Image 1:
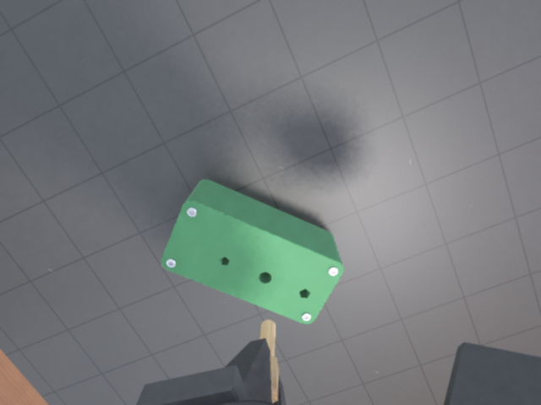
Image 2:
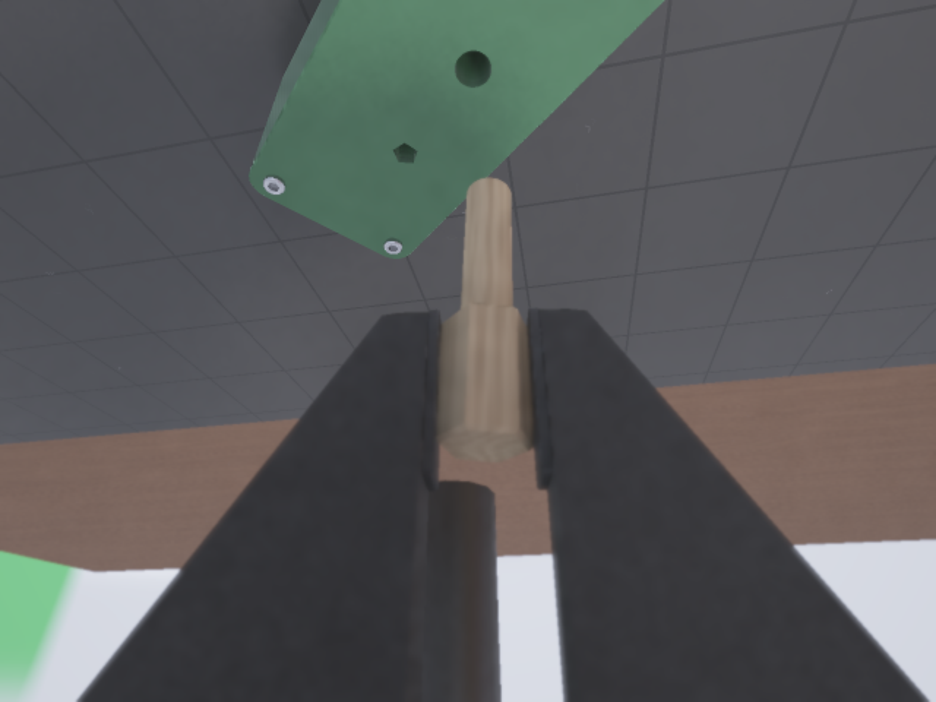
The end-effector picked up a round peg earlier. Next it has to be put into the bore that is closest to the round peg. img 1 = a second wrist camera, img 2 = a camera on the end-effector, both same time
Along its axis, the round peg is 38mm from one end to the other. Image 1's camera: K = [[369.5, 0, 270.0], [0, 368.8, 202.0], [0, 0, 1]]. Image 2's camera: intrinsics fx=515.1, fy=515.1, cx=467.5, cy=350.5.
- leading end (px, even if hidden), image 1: (268, 324)
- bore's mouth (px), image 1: (265, 277)
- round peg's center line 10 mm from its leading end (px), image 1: (267, 340)
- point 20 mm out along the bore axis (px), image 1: (263, 300)
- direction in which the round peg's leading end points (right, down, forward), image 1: [0.04, -0.31, 0.95]
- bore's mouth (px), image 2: (473, 69)
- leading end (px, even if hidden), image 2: (489, 191)
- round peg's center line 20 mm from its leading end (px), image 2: (486, 304)
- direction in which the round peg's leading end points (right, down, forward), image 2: [0.04, -0.85, 0.53]
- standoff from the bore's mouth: 35.8 mm
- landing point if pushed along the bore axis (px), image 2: (484, 57)
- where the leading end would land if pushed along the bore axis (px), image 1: (270, 280)
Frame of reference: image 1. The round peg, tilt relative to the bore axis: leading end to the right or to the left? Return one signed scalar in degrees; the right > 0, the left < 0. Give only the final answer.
1
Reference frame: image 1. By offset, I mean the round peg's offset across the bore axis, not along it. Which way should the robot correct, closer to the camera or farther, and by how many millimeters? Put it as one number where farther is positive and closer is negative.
-1.3 mm
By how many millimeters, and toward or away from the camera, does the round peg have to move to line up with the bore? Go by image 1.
1.3 mm toward the camera.
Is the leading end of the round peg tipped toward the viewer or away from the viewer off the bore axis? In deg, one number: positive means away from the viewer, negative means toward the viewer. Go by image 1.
2
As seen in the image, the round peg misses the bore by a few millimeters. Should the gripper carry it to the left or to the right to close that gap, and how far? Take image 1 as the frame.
To the left, 2.7 mm
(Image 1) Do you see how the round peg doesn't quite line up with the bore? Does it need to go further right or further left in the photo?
It needs to go further left.
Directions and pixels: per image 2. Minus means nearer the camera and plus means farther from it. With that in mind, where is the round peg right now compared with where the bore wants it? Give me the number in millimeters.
-2.2 mm
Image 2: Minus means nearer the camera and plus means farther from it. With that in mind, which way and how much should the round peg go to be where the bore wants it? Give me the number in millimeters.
+2.2 mm
